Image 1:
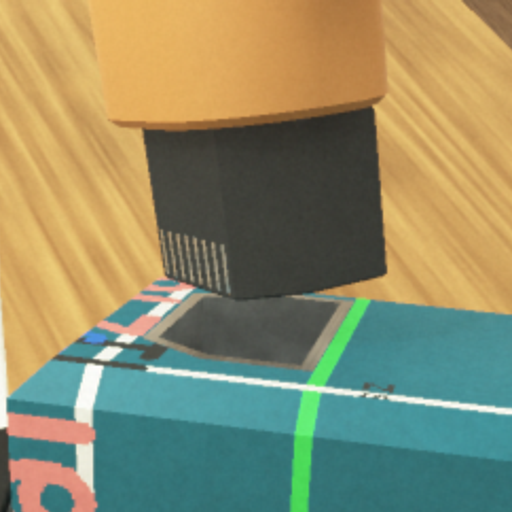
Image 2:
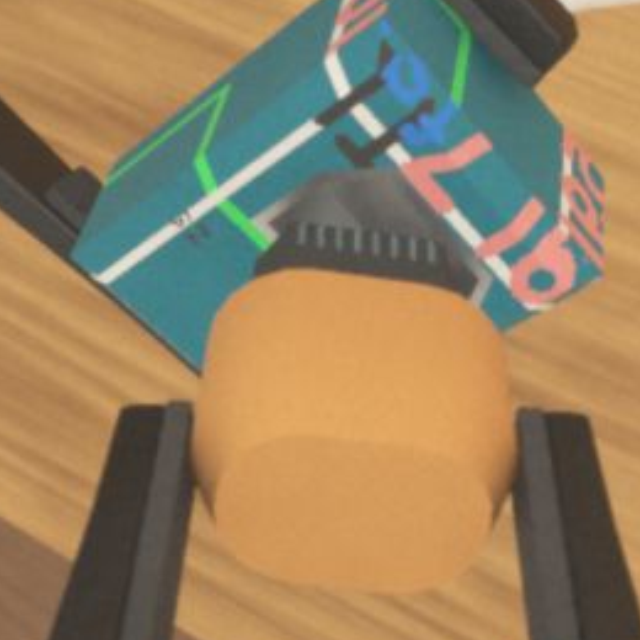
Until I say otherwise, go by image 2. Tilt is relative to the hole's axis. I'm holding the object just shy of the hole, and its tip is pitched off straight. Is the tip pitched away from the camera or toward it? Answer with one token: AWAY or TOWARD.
AWAY
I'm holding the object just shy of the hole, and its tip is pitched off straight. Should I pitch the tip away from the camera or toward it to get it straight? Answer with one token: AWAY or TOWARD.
TOWARD
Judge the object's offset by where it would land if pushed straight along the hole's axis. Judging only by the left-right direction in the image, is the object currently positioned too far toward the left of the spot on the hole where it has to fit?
Yes
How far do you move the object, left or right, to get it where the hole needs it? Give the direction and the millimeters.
2 mm right
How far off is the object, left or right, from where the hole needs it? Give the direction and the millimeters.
2 mm left
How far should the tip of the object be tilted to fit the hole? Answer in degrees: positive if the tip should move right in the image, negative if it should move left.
+6°
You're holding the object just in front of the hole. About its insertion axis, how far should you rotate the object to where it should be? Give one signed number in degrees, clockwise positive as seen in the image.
+41°
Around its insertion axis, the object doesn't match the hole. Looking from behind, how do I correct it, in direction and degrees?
Clockwise by 41°
